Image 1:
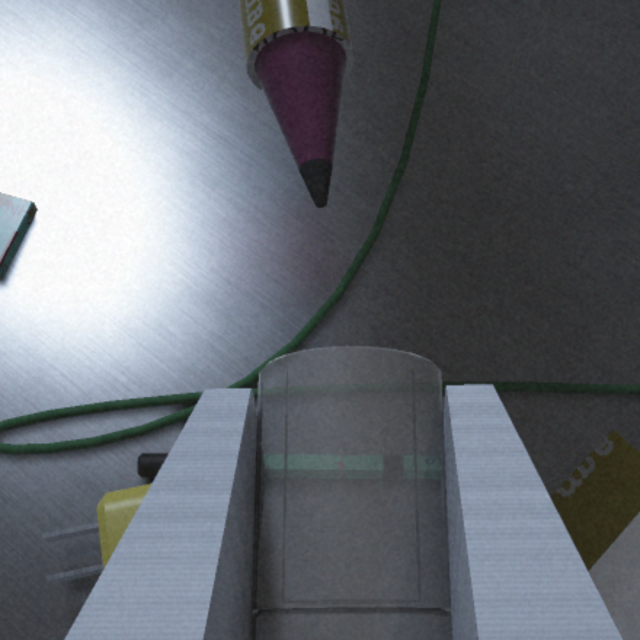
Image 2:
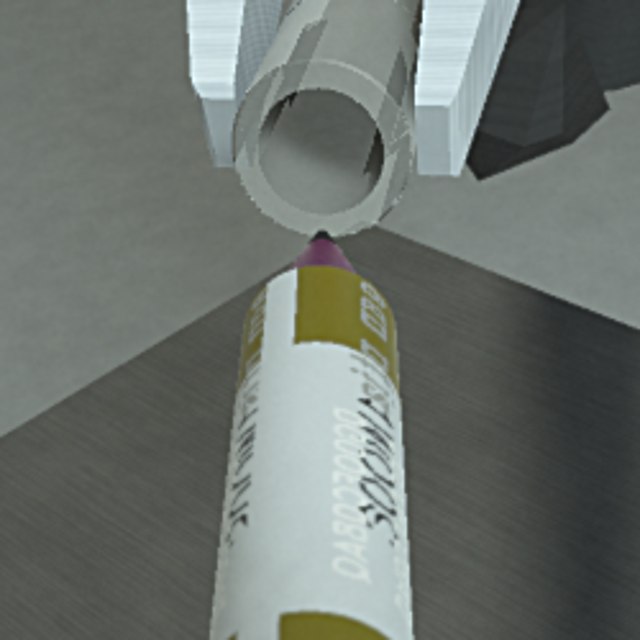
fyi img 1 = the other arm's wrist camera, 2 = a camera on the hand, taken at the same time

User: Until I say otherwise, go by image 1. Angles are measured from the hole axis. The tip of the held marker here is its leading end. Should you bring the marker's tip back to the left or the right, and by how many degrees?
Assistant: The left, 7.7°
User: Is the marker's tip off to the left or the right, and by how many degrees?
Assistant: The right, 7.7°
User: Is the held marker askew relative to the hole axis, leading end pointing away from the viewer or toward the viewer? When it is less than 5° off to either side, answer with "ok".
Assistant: ok
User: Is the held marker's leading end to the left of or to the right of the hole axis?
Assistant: Left
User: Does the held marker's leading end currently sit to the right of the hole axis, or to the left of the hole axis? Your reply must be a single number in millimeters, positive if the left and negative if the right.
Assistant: 4.0
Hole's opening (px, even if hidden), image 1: (350, 375)
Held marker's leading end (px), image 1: (321, 204)
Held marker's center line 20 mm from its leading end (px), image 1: (303, 86)
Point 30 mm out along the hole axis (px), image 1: (349, 174)
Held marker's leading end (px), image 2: (322, 236)
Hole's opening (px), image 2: (320, 153)
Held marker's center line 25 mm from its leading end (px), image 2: (319, 342)
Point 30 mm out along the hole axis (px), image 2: (282, 256)
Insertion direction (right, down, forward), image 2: [0.15, -0.65, 0.74]
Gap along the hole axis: 25.1 mm
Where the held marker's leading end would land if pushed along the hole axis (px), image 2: (350, 151)
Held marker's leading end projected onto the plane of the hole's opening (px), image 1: (319, 375)
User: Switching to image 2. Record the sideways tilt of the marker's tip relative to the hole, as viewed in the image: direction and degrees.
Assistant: Left, 7.3°
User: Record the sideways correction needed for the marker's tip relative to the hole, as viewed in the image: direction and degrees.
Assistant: Right, 7.3°
